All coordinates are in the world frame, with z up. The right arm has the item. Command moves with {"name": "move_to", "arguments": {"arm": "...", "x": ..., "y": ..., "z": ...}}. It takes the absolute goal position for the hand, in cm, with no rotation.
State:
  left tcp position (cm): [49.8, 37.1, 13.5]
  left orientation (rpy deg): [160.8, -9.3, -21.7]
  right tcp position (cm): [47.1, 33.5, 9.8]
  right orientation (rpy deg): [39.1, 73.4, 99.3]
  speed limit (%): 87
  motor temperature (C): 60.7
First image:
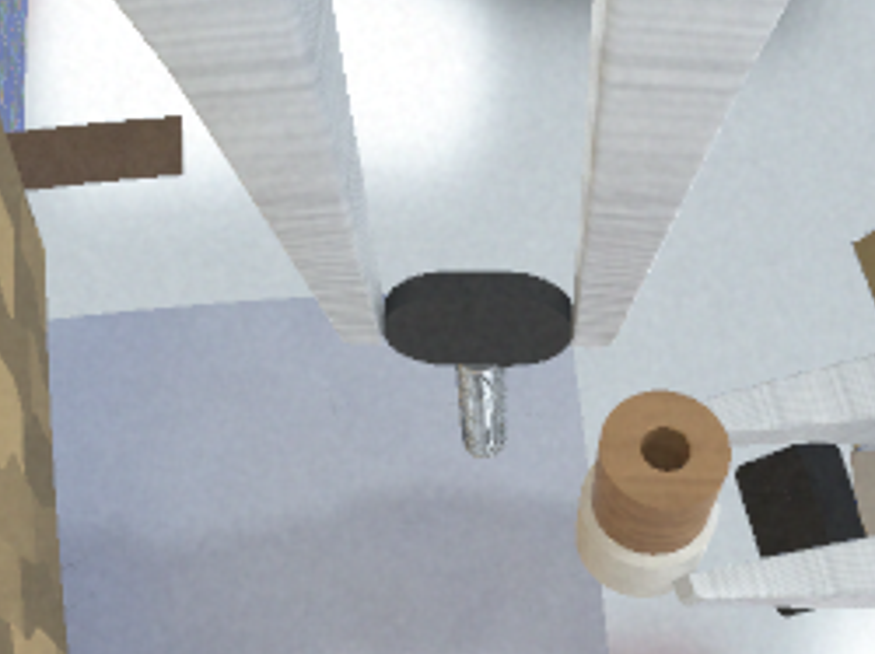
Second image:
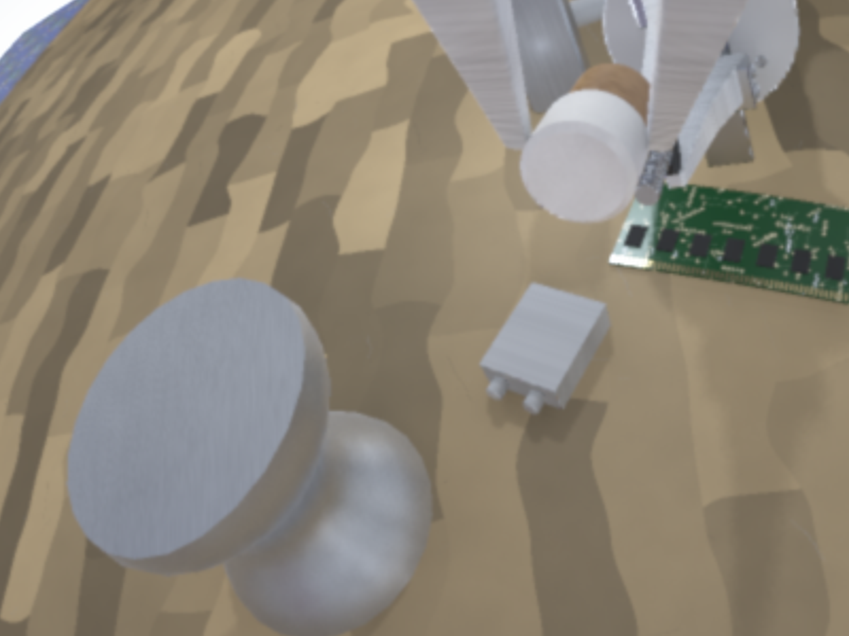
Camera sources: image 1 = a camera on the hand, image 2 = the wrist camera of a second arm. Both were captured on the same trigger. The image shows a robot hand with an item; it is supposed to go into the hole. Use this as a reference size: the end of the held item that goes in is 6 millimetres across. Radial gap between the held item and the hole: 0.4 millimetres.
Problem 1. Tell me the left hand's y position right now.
37.1 cm
